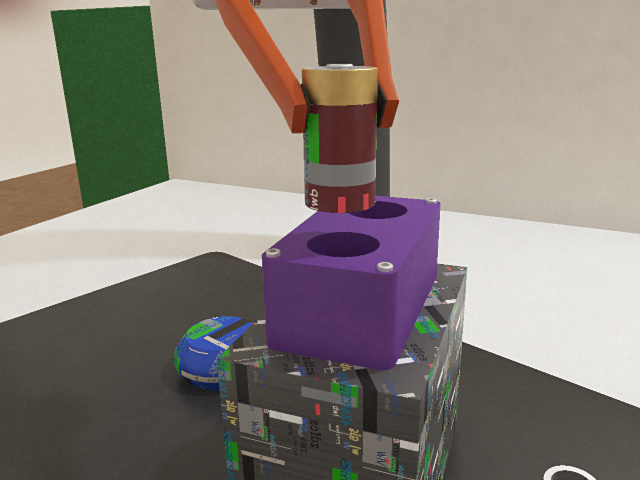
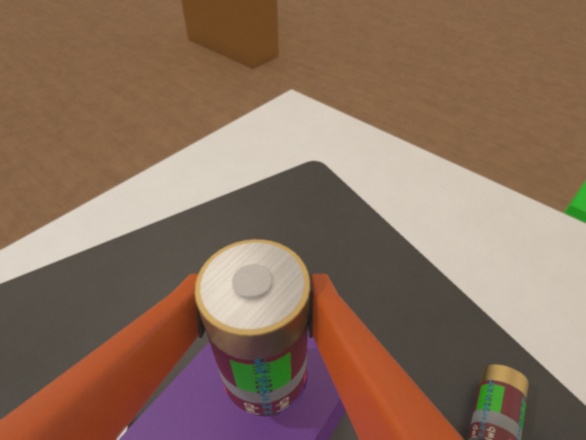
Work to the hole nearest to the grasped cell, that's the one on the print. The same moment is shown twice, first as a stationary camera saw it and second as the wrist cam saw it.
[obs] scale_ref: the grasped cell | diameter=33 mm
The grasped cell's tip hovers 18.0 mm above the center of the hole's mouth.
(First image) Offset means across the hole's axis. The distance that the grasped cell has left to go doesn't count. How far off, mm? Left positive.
1.4 mm

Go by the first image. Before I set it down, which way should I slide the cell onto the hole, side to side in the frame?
Right

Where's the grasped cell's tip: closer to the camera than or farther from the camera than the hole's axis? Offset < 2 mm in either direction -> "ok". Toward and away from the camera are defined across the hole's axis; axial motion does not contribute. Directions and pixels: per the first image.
farther

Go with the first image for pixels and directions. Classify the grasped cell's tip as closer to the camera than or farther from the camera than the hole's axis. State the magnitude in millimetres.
5.9 mm farther
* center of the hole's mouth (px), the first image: (343, 243)
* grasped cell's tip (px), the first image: (339, 203)
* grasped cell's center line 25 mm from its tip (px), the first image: (339, 150)
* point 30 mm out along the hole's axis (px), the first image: (342, 181)
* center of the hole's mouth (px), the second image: (268, 375)
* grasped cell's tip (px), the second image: (264, 371)
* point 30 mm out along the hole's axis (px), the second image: (264, 342)
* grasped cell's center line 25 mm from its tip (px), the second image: (260, 341)
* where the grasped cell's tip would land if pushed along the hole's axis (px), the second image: (266, 389)
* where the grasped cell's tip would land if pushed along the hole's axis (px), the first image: (340, 239)

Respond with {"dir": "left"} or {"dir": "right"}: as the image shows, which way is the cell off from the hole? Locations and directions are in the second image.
{"dir": "left"}

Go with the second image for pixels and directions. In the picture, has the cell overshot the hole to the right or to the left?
It has overshot to the left.

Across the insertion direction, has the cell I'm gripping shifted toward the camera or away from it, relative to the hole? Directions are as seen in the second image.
It has shifted toward the camera.

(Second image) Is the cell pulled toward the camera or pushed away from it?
pulled
